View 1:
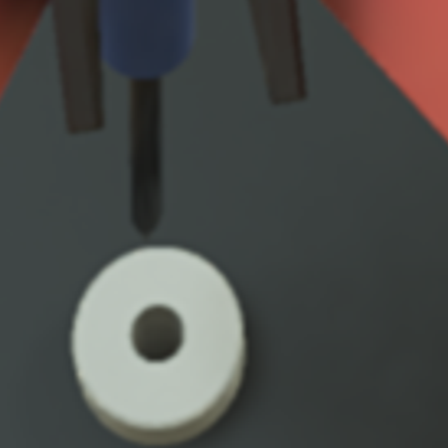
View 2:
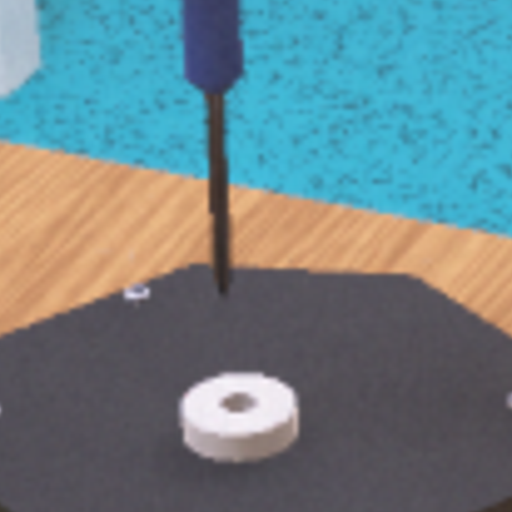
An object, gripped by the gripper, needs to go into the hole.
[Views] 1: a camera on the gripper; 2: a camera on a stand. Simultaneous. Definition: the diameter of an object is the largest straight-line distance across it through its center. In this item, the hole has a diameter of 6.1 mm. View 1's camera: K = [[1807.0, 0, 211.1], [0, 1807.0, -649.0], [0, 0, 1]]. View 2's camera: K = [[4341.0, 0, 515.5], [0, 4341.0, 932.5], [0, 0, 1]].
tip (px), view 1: (146, 239)
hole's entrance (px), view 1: (157, 333)
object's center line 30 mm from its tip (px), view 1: (144, 76)
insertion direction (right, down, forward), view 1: [0.04, 0.75, 0.66]
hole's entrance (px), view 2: (238, 402)
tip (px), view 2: (223, 300)
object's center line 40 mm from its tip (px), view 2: (213, 55)
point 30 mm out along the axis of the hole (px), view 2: (227, 233)
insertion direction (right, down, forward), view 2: [0.02, 0.79, 0.61]
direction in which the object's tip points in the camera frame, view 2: [0.00, 0.85, 0.53]
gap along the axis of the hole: 17.1 mm
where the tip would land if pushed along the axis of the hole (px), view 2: (229, 395)
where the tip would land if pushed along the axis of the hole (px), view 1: (156, 306)
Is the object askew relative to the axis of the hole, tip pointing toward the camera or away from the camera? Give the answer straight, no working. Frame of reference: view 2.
toward
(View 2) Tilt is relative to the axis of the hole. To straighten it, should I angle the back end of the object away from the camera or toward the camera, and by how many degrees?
Toward the camera, 5.7 degrees
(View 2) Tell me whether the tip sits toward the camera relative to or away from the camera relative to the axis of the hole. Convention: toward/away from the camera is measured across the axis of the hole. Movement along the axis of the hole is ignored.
away
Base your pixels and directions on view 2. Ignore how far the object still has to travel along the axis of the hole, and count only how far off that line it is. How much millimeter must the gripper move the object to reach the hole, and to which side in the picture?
1.3 mm to the right
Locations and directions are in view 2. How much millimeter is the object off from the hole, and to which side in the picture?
1.3 mm to the left
